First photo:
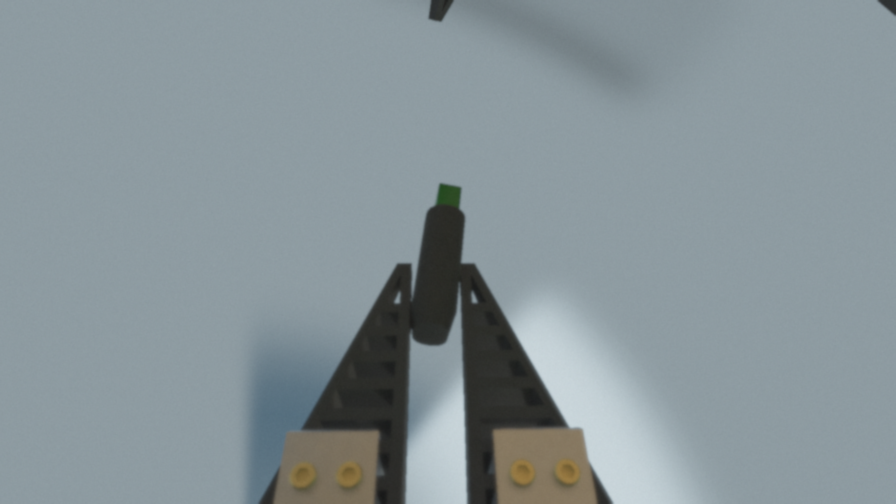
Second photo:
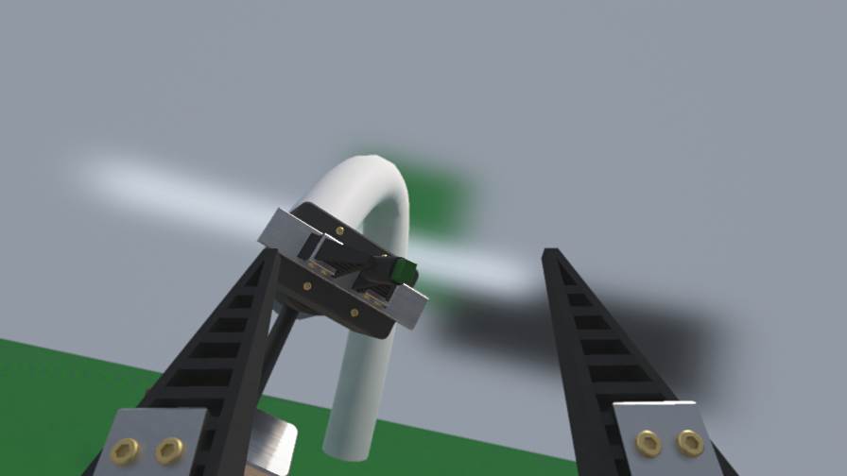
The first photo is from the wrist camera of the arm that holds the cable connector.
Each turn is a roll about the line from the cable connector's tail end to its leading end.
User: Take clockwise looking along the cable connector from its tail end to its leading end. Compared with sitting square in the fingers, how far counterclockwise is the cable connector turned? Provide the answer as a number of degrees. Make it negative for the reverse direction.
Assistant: -8.5
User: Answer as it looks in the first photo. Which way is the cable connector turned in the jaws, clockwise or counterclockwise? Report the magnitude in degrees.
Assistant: 8.5 degrees clockwise
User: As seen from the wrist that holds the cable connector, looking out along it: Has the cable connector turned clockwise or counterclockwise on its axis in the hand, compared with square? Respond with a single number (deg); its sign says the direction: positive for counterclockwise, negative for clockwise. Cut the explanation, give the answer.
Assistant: -8.5
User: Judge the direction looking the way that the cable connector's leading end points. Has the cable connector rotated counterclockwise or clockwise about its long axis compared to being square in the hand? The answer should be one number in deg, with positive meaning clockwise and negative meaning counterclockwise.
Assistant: 8.5
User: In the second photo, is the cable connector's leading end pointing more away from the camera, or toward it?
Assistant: Toward
